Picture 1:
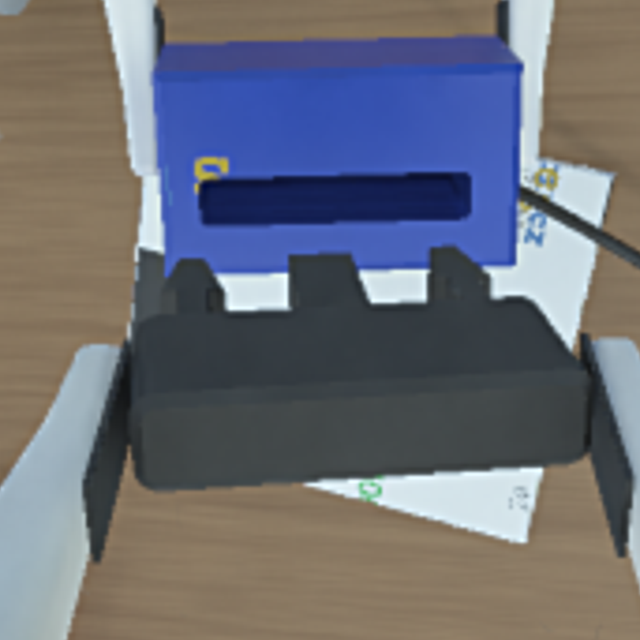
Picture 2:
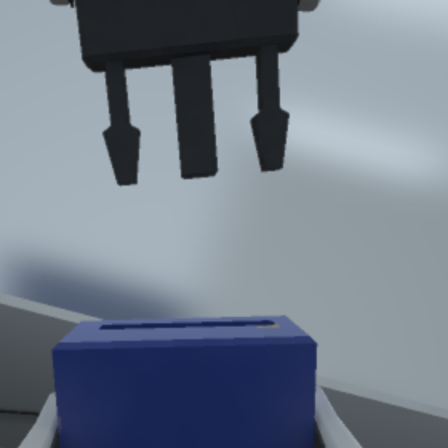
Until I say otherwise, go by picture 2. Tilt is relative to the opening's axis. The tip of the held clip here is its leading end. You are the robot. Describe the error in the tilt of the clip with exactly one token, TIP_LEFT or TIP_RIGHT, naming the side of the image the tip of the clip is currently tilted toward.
TIP_RIGHT
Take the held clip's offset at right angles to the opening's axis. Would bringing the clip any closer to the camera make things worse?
No
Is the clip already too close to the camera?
No
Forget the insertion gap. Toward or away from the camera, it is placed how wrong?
Too far away from the camera
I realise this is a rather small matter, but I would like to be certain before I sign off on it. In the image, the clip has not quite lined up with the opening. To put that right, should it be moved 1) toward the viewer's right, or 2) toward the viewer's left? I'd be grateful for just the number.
2
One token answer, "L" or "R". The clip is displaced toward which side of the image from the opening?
R
